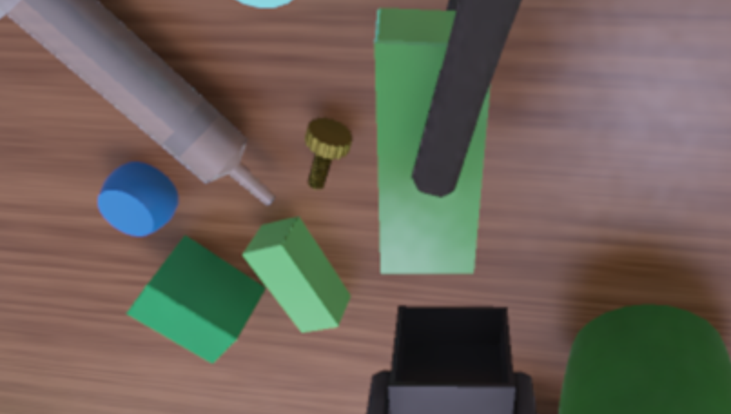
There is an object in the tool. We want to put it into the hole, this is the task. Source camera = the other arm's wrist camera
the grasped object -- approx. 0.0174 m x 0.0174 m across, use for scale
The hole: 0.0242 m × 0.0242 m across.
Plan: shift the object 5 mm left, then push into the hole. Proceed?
Not yet. That move goes the wrong way. Tilt the object's rear end 2 degrees left, pivoting on its tip. Roll it 4 degrees clockwise, as seen from its rear end. Shift the object 5 mm right. Then guide it straight in.

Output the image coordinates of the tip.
(426, 248)

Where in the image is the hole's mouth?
(452, 343)

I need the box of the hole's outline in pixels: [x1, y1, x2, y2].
[394, 308, 509, 383]

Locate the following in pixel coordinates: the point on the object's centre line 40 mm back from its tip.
(432, 39)

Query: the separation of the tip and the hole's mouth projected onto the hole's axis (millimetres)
26 mm

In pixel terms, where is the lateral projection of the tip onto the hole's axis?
(453, 248)

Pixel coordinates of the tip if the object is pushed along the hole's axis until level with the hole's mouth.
(428, 343)
